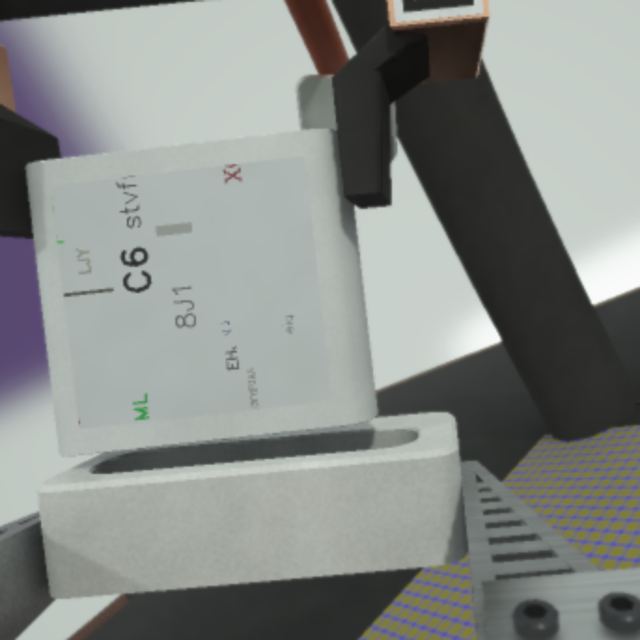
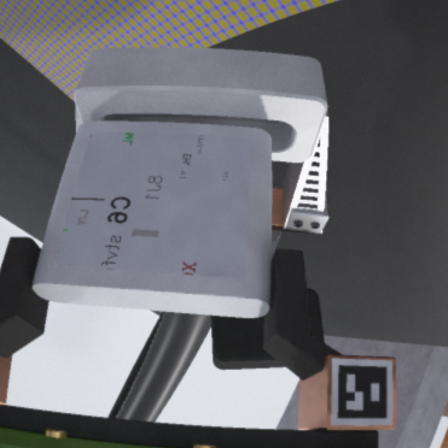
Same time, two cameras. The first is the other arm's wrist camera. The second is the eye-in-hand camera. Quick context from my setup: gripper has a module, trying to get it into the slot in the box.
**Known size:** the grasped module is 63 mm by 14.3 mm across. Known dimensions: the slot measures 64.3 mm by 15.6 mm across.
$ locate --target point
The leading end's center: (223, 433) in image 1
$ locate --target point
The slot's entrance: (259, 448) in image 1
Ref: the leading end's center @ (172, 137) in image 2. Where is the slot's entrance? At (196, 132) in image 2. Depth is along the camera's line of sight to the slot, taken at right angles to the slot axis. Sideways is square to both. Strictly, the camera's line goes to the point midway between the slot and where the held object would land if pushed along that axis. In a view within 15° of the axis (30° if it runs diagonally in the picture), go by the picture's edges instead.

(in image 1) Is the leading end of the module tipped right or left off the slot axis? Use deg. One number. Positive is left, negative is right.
0
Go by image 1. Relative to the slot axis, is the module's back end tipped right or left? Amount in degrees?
0°
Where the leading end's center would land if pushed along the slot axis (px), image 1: (225, 450)
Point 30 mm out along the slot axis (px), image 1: (242, 300)
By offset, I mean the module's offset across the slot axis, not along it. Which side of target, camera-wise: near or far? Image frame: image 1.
Far.
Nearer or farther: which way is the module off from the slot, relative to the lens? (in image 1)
Farther
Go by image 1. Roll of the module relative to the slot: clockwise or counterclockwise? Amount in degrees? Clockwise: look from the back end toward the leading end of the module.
0°
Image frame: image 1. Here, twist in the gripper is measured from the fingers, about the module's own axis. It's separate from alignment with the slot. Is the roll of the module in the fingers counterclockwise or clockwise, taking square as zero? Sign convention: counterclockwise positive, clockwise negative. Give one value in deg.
0
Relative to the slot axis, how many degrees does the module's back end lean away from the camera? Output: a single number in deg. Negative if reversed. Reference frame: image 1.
+2
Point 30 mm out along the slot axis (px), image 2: (188, 208)
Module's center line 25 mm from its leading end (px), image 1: (209, 310)
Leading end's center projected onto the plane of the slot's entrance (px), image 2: (173, 129)
